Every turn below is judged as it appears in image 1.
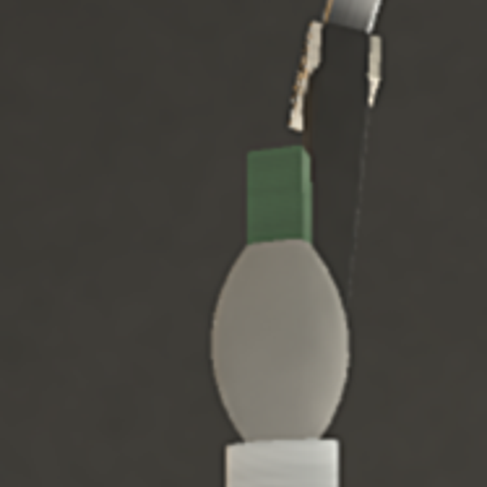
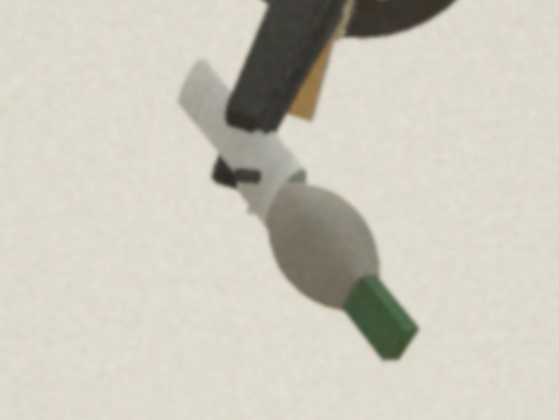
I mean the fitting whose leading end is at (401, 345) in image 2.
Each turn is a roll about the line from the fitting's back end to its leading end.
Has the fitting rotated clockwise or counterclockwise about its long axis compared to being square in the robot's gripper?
Counterclockwise

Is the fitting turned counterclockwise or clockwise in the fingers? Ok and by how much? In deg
16° counterclockwise
